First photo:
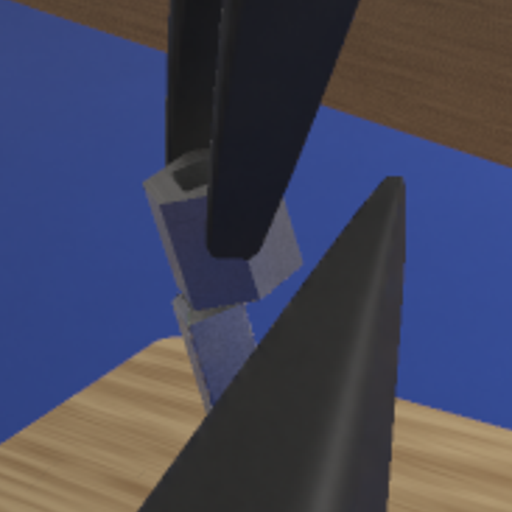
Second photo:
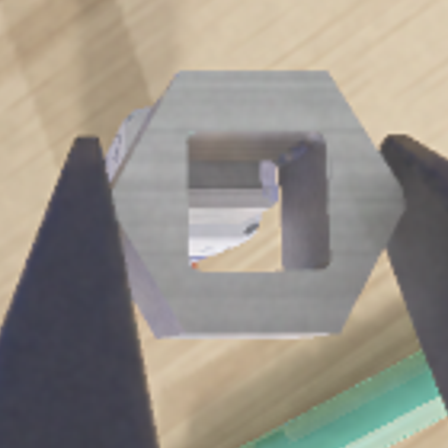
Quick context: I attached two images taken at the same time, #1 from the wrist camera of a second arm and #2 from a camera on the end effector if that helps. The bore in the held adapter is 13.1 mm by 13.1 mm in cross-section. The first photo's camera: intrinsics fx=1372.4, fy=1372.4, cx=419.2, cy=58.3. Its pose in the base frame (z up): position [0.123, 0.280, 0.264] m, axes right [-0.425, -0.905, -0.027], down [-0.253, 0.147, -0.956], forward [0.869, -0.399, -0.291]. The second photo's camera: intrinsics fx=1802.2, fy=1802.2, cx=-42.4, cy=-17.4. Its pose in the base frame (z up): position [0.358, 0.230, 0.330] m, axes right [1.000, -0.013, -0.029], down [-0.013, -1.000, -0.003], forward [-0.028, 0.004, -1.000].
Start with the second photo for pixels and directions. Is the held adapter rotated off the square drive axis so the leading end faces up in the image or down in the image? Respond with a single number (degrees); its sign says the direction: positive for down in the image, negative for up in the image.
1
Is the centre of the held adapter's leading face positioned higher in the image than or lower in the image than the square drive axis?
lower
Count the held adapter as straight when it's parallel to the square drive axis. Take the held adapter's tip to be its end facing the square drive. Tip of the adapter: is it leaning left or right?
Left.
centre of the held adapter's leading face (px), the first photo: (240, 275)
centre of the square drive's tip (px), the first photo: (204, 294)
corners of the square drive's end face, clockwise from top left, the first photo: (174, 293), (220, 274), (235, 294), (188, 313)
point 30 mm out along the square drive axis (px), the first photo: (167, 168)
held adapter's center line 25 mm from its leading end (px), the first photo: (206, 171)
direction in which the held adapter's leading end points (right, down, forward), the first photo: [0.23, 0.91, 0.34]
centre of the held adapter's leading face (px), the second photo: (219, 222)
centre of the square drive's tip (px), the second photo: (219, 148)
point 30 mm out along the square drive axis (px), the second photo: (256, 115)
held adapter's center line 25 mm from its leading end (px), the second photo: (257, 200)
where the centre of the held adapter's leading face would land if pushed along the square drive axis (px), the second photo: (218, 223)
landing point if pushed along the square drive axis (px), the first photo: (241, 280)
